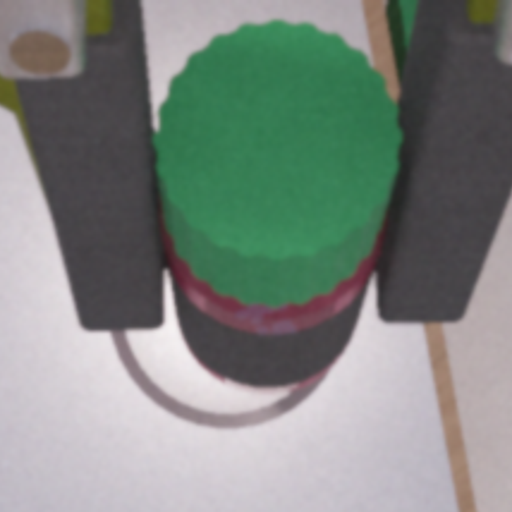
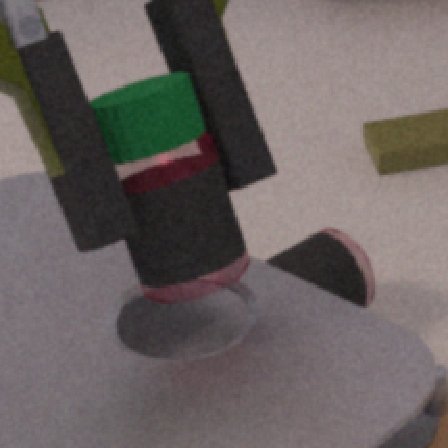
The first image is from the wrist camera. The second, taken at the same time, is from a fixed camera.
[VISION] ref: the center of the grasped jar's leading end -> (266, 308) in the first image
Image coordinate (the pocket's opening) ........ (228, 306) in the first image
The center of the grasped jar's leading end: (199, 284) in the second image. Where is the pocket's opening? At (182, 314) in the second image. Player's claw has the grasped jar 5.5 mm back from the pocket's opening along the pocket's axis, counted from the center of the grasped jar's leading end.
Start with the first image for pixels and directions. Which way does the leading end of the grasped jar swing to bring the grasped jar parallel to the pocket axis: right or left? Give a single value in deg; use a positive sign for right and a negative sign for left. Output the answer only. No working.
-1
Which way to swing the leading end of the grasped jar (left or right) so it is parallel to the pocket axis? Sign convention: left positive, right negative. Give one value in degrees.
1
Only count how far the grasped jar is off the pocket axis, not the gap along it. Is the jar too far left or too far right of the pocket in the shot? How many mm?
Right, 5 mm
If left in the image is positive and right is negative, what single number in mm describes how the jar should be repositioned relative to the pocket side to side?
+5 mm
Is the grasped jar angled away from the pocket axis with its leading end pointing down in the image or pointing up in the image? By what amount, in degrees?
22 degrees down
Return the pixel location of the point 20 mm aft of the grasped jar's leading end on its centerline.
(270, 244)
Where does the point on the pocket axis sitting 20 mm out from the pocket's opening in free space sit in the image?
(229, 311)
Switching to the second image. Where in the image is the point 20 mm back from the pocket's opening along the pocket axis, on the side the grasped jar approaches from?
(171, 235)
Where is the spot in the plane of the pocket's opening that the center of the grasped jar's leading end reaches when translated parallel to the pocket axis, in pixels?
(202, 306)
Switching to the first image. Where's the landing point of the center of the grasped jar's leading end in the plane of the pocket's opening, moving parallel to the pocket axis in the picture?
(265, 307)
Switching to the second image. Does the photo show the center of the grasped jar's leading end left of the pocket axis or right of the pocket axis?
Right
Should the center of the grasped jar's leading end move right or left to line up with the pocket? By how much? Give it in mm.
4 mm left
